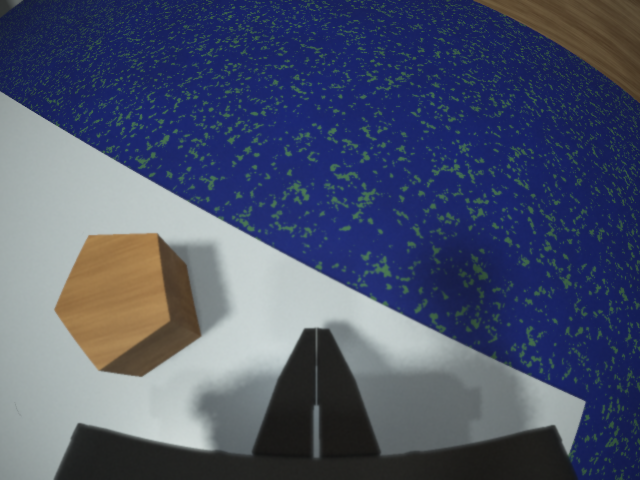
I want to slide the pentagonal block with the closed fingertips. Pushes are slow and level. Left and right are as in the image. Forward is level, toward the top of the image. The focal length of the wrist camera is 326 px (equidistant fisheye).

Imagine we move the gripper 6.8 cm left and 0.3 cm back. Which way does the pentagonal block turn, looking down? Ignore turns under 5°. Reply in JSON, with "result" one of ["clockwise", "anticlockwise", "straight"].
{"result": "clockwise"}
